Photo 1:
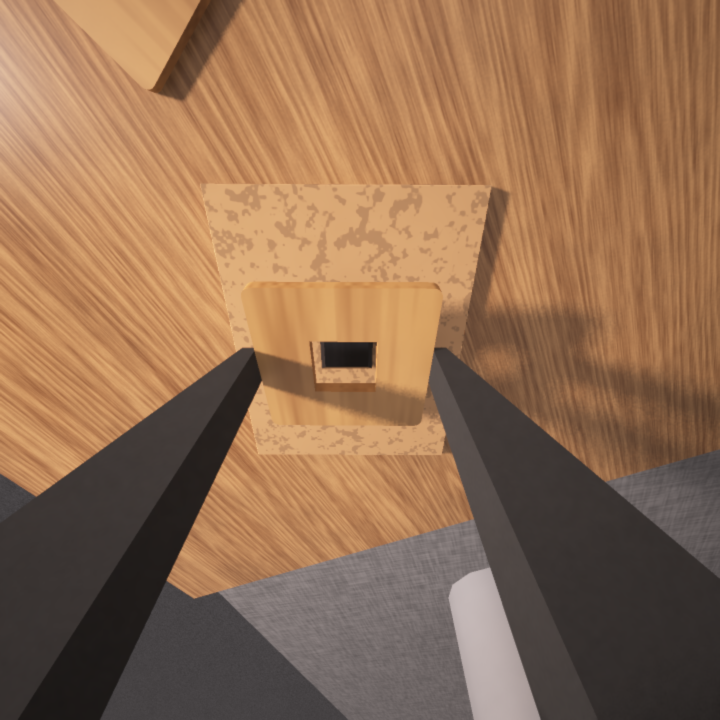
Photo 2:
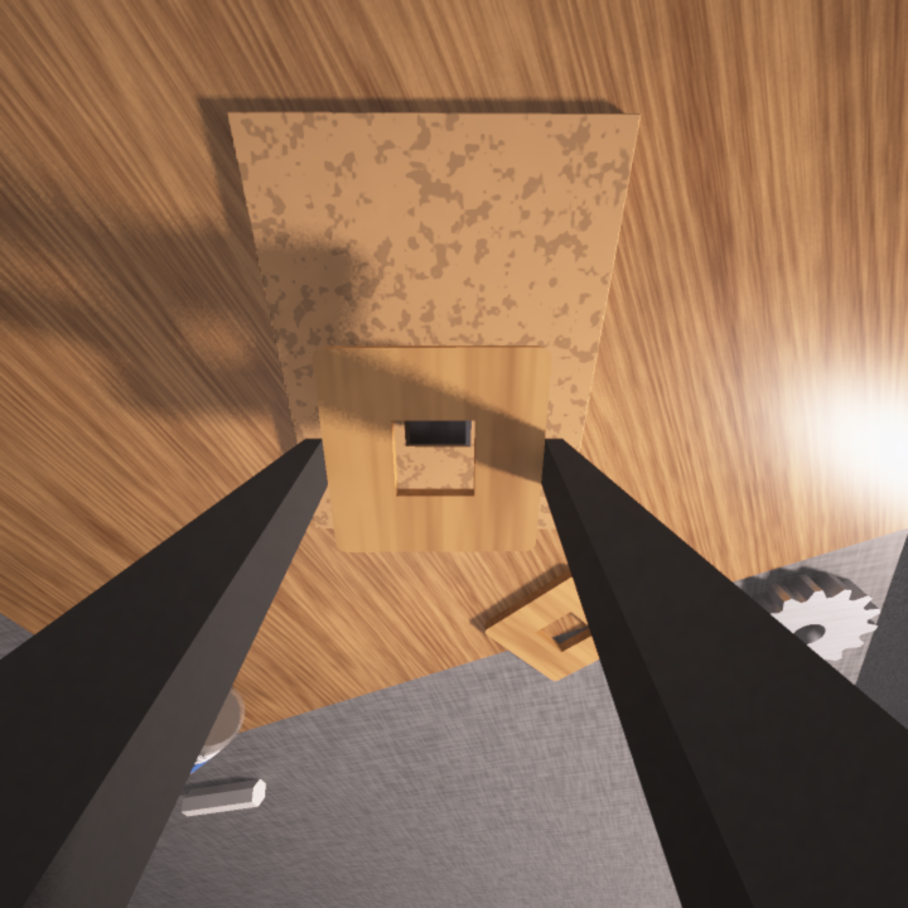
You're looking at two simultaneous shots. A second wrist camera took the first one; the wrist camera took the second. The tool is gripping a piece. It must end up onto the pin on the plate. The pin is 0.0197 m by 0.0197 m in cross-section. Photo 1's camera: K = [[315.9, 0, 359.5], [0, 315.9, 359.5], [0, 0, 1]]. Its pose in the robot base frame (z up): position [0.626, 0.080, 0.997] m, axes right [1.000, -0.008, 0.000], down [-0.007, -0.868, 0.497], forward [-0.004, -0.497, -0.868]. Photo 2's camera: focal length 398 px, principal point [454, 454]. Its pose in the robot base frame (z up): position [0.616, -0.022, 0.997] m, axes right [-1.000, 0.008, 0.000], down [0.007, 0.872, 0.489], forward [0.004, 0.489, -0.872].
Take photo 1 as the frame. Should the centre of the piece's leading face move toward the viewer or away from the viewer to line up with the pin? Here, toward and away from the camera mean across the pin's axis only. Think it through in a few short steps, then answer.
Photo 1: leading end at [345, 359], pin at [346, 348]
Photo 2: leading end at [435, 453], pin at [437, 419]
Let g be the gap along the axis, d the offset away from photo 1's camera, and s the offset to the right in photo 1
s ≈ -0.1 mm
In photo 1 it looks 3.8 mm out along the axis: 0.47 g + 0.88 d = 3.8
In photo 2 it looks 8.9 mm out along the axis: 0.41 g - 0.91 d + 0.01 s = 8.9
Solving: g = 14.3 mm, d = -3.3 mm
=> Away
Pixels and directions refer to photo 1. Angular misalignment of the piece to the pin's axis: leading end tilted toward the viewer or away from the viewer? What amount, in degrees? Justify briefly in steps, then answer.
If it were straight, the piece would be seen about 30° from end-on
It's seen about 38° from end-on
Its rear end leans 38 - 30 = 8° away from the viewer, so its leading end points toward the viewer
=> Toward, 8 deg
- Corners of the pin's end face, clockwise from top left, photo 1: [323, 327], [368, 327], [368, 367], [325, 367]
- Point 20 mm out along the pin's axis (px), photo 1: [344, 377]
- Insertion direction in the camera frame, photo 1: [0.00, -0.50, 0.87]
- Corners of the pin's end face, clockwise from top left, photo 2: [407, 391], [466, 392], [465, 444], [410, 444]
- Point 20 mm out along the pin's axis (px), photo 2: [434, 453]
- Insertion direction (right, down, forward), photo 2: [0.00, -0.49, 0.87]
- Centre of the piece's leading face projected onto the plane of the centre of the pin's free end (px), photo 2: [437, 429]
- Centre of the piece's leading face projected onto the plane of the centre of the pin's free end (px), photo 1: [346, 340]
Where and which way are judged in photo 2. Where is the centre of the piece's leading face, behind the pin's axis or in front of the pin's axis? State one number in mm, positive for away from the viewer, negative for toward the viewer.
+3.2
